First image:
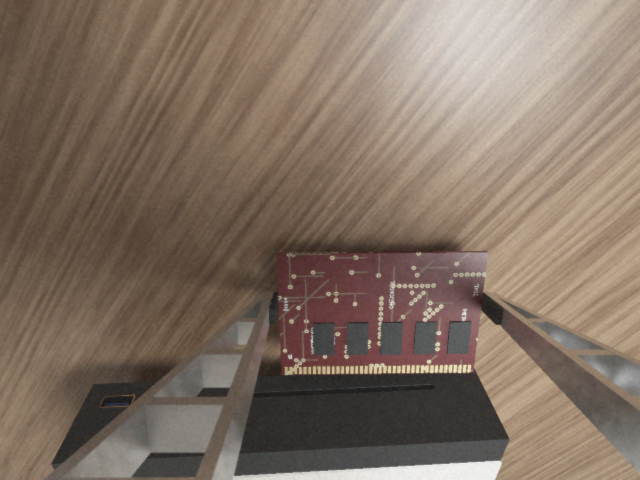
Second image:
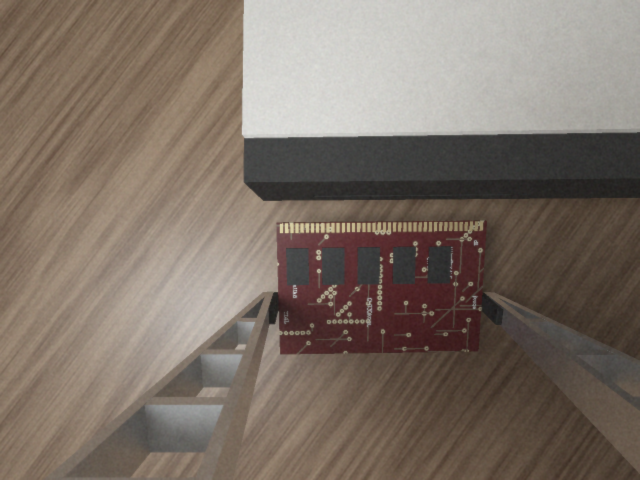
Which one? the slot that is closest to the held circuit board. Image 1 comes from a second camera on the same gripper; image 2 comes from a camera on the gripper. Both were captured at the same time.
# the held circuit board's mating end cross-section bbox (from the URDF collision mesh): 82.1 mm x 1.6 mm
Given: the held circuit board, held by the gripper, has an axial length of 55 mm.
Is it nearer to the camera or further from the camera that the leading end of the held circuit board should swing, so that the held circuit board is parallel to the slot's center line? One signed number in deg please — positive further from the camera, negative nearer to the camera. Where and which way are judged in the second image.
13.9
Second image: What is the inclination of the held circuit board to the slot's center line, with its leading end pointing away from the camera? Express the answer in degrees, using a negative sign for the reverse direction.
-13.9
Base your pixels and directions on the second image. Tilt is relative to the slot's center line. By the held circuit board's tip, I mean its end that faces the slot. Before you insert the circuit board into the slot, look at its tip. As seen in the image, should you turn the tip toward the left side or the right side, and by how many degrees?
The left side, 2.4 degrees
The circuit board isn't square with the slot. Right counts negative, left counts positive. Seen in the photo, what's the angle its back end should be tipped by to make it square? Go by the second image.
-2.4°
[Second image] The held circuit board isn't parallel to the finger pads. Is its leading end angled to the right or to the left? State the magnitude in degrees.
Left, 0.9°
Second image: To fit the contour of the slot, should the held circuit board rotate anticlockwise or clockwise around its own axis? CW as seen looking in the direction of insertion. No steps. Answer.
Anticlockwise
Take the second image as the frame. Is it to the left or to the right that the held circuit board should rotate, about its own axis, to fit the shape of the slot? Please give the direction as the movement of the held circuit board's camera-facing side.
Left
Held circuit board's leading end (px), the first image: (377,372)
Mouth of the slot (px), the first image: (341,390)
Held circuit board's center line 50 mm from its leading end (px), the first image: (381,263)
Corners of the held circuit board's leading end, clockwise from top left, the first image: (286,372), (467,370), (468,373), (286,375)
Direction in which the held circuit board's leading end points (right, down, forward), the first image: [0.01, 0.96, 0.29]
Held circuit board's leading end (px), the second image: (381,221)
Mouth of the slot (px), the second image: (420,195)
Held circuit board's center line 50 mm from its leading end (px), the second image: (379,341)
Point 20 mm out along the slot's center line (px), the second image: (421,246)
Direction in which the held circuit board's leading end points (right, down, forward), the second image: [-0.01, -0.99, -0.17]
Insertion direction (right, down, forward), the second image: [0.00, -1.00, 0.07]
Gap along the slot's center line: 10.1 mm
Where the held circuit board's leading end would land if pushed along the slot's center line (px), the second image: (381,195)
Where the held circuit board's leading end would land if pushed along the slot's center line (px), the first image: (375,388)
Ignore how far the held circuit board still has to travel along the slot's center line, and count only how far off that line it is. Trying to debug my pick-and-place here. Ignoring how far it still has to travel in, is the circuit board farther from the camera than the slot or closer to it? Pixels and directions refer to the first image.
Farther
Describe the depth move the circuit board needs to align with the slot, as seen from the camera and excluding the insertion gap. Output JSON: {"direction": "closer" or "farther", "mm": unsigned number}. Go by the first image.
{"direction": "closer", "mm": 3.6}
